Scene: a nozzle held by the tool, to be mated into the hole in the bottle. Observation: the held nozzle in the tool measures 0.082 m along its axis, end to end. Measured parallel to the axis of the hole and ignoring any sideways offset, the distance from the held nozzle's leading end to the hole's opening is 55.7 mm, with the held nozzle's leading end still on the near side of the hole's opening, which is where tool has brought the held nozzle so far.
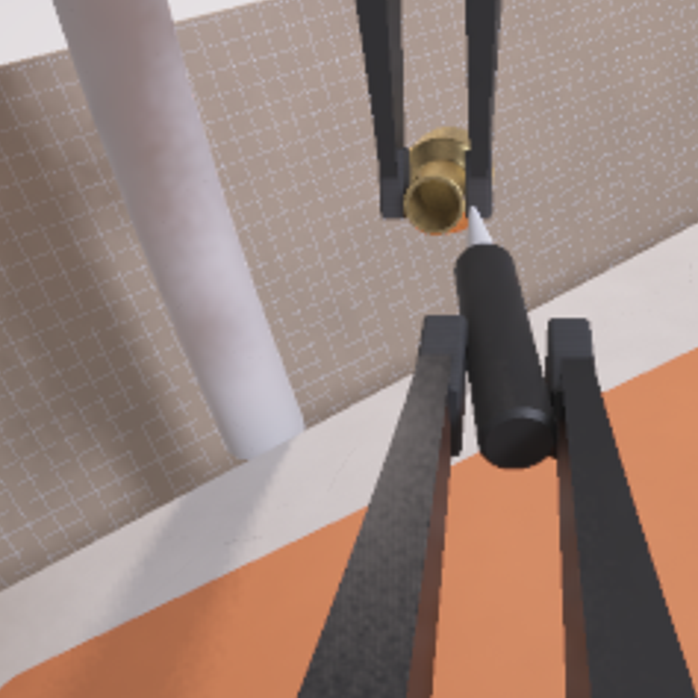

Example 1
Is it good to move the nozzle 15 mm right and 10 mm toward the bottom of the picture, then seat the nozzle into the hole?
No. That move goes the wrong way. Swing the nozzle's back end 7° left and 14° toward the top of the picture, pivoting on its leading end. Move the nozzle 15 mm left and 10 mm toward the bottom of the picture. Then push it straight in.

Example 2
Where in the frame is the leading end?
[472, 209]

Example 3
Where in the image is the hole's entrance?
[434, 205]

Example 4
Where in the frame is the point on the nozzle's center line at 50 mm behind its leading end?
[496, 327]

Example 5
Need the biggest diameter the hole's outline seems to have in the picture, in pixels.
52 px

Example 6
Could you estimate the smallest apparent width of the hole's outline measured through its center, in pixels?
49 px

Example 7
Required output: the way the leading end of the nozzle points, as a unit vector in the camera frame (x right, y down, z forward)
[-0.14, -0.58, 0.80]

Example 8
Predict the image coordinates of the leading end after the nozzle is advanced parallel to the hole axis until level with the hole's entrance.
[482, 170]
